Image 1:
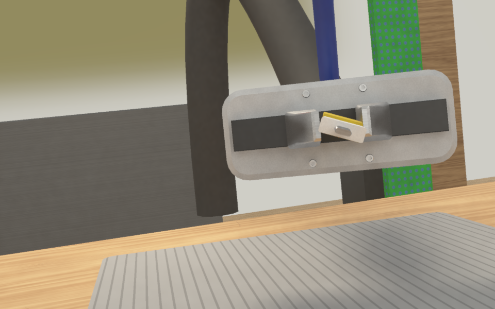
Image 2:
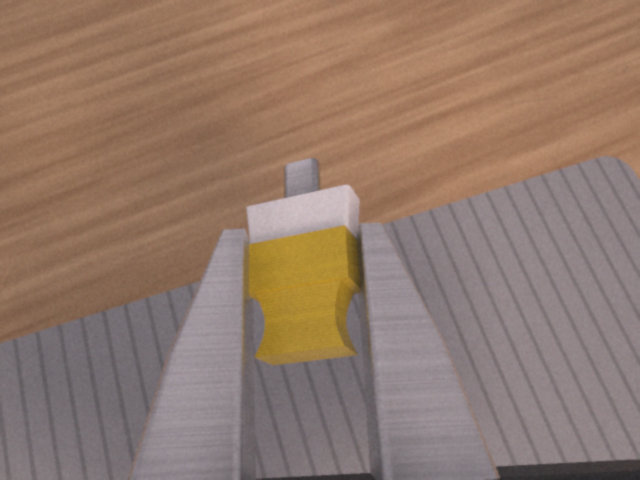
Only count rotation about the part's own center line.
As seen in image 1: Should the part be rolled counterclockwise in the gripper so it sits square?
Yes
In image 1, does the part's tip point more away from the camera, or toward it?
Toward
